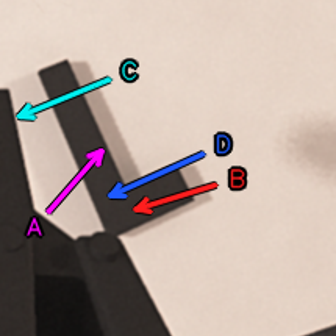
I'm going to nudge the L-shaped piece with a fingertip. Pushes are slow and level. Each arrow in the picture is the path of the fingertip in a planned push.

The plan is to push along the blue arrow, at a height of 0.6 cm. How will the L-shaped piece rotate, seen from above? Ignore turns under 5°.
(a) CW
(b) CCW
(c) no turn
a
